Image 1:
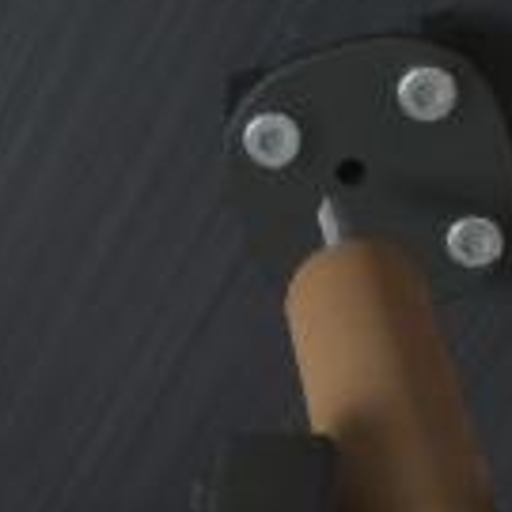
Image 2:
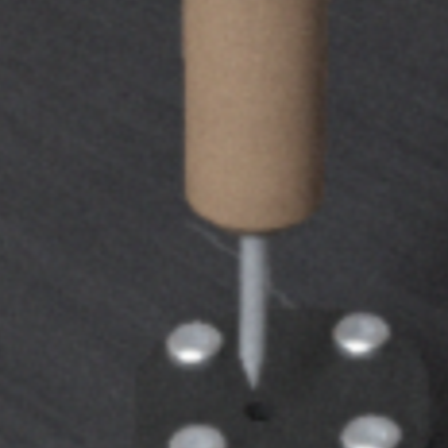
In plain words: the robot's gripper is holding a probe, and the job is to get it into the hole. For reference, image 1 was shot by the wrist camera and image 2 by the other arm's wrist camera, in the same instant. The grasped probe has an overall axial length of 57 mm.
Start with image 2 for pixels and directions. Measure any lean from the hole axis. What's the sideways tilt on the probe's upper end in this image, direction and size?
Right, 3°
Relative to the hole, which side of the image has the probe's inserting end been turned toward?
Left
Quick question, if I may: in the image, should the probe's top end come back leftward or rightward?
It should come back 3° leftward.
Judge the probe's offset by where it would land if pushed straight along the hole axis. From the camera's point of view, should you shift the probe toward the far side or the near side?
The far side
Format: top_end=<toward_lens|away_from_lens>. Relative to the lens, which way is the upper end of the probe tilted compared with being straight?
top_end=away_from_lens
